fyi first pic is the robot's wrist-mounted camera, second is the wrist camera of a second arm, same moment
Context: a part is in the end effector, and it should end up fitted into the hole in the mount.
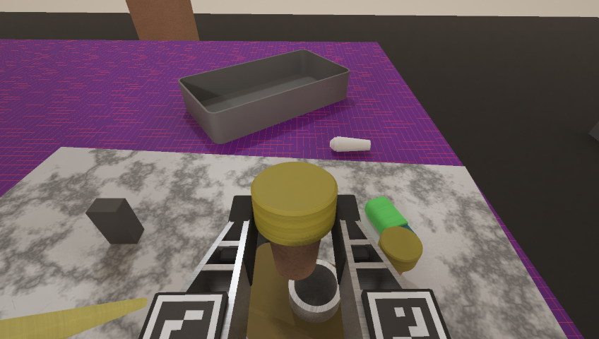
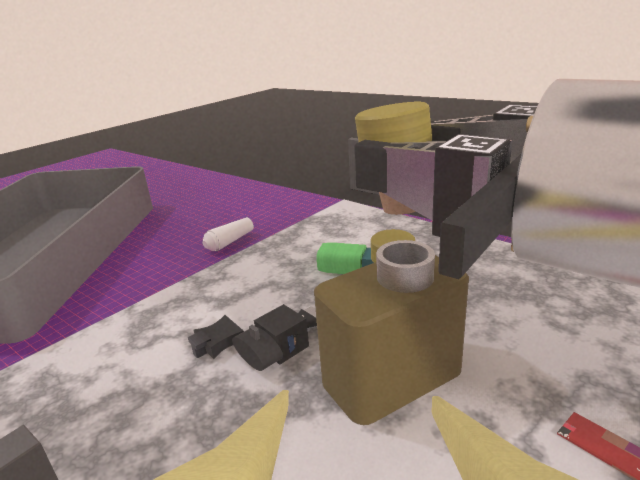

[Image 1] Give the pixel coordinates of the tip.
(295, 262)

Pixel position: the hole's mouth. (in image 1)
(315, 283)

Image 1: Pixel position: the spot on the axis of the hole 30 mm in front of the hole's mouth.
(319, 250)

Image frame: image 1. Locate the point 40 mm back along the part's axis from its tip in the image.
(294, 184)

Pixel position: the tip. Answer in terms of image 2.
(403, 207)

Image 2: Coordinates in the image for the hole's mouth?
(405, 253)

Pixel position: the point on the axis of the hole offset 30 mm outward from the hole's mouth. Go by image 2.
(406, 192)

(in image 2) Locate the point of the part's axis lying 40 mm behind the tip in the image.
(391, 110)

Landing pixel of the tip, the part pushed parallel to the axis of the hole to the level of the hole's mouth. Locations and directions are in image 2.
(402, 264)

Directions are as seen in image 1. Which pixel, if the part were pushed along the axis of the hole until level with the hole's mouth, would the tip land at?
(295, 292)

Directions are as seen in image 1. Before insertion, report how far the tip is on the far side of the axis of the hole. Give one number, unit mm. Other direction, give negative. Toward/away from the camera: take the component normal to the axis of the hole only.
-5

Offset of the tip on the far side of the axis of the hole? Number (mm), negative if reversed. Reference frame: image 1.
-5

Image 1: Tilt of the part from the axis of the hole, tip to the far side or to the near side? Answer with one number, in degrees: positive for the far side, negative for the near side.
-8

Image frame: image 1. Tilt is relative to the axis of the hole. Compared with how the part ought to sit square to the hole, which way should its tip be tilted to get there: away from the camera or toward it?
Away from the camera

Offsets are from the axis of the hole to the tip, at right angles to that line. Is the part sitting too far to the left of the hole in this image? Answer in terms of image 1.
Yes

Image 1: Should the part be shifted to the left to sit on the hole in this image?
No
